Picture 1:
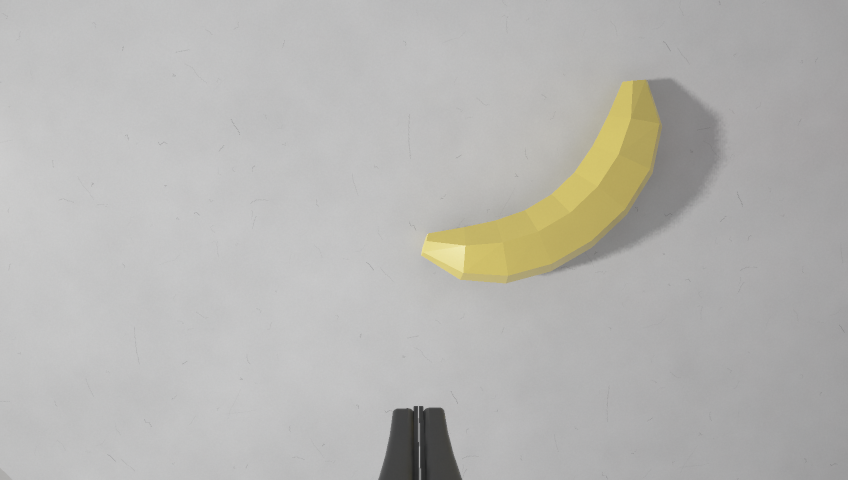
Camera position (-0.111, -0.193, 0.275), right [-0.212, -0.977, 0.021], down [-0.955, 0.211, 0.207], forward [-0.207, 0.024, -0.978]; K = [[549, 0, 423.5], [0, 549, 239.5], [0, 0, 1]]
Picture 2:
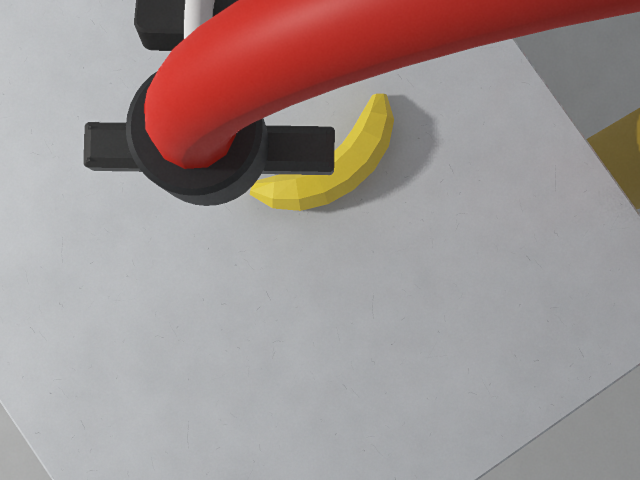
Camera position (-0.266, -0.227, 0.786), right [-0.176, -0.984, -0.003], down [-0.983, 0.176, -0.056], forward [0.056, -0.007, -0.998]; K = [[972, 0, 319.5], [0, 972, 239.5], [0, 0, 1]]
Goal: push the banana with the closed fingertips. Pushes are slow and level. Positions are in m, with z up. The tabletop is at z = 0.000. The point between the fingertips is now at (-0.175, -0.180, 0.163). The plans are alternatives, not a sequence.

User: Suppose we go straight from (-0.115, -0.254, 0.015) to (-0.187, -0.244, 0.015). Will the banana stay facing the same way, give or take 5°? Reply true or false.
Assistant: false

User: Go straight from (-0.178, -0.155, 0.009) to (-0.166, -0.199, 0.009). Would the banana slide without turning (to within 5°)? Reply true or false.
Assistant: true

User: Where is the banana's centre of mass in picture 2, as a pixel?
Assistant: (335, 165)
